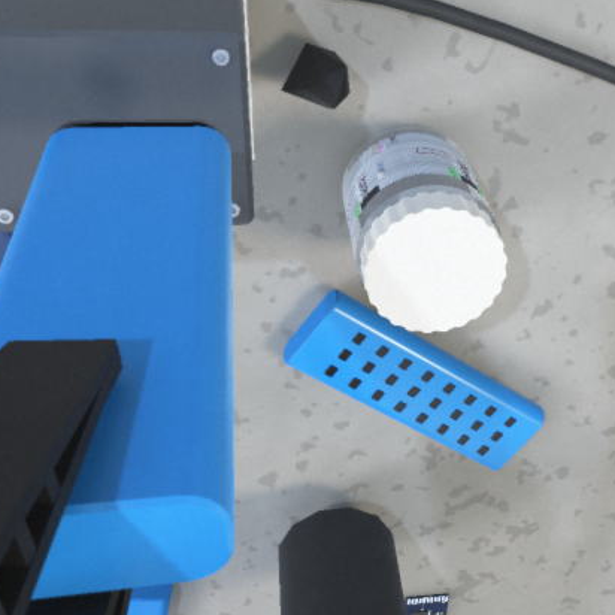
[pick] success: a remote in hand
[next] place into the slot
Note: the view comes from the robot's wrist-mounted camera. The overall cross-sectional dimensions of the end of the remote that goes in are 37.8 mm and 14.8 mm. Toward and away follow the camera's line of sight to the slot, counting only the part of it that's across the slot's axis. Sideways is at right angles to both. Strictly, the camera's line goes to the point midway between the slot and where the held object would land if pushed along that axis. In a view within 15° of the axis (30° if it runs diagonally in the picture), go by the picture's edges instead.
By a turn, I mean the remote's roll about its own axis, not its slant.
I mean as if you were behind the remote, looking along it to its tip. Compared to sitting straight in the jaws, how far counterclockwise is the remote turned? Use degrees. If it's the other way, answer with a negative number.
-5.3
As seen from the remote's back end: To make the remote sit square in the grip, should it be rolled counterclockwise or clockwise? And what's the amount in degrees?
Counterclockwise, 5.3 degrees
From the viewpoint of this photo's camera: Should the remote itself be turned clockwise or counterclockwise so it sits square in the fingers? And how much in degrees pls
Counterclockwise, 5.3 degrees
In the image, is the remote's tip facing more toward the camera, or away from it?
Away
